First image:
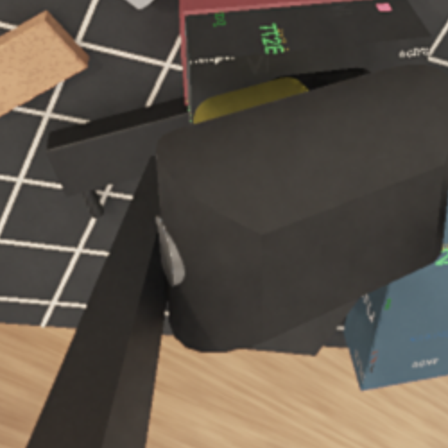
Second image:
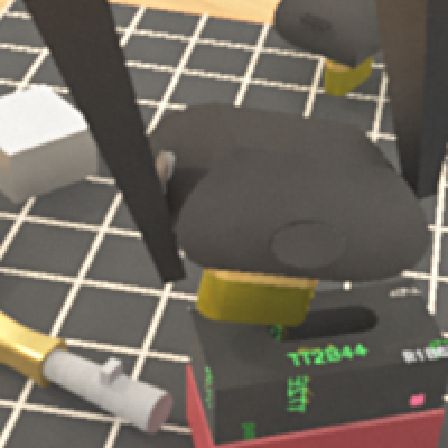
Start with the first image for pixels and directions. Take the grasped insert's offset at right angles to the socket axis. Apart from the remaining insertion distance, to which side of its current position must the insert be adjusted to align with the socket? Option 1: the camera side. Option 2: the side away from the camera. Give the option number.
2
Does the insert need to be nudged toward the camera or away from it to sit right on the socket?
Away from it
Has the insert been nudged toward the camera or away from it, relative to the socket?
Toward it
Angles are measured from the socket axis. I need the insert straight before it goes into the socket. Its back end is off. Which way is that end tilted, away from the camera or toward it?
Toward the camera.
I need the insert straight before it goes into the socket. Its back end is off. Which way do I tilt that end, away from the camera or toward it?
Away from the camera.
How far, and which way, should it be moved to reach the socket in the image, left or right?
17.0 mm right
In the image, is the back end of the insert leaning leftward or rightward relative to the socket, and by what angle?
Rightward, 15.6°
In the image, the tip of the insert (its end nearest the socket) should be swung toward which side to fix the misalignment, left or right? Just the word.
right
